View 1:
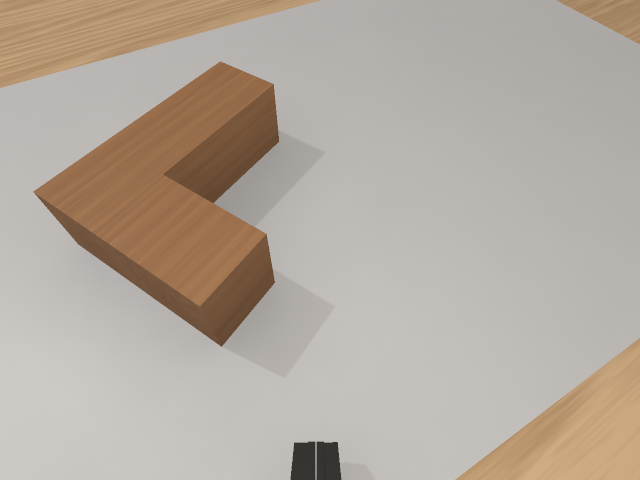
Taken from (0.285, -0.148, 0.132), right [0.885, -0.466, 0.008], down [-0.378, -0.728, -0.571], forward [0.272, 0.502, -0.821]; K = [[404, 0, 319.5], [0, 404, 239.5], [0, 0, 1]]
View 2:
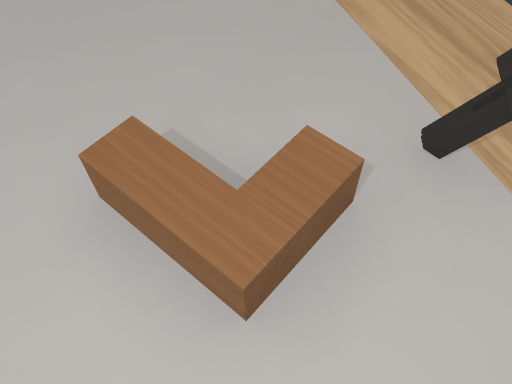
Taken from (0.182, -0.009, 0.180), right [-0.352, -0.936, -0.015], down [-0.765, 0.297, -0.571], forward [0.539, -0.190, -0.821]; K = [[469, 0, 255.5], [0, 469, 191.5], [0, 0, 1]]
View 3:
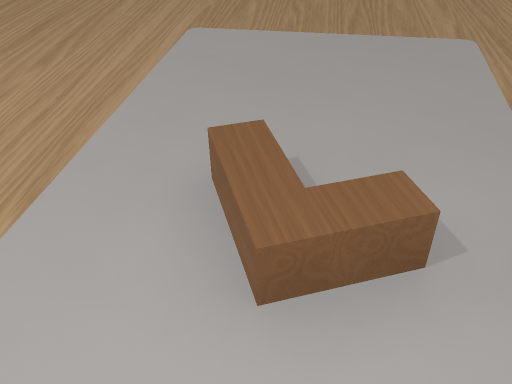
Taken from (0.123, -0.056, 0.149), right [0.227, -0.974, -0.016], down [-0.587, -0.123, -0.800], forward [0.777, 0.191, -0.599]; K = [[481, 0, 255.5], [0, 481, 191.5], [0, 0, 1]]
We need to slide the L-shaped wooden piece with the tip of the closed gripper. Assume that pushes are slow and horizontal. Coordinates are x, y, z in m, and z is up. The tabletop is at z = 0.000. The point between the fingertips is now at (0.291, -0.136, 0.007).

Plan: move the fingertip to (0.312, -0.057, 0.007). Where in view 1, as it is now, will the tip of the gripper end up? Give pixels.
(269, 225)

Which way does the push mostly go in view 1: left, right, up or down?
up

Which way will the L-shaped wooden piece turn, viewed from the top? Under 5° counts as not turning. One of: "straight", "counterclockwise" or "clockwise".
counterclockwise
